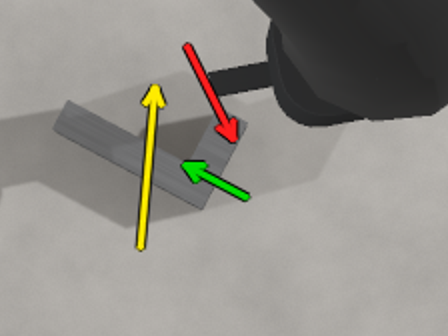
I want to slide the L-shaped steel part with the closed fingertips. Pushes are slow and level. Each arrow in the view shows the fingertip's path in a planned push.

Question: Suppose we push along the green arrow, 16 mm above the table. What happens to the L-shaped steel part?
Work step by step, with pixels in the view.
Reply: The push goes from (246, 197) to (185, 165).
In the view, it goes mostly left.
The center of mass is at (158, 153).
The push's line passes through the center of mass.
Pushing left, through the center of mass, slides it with almost no turn.
Answer: It slides along with almost no turn.
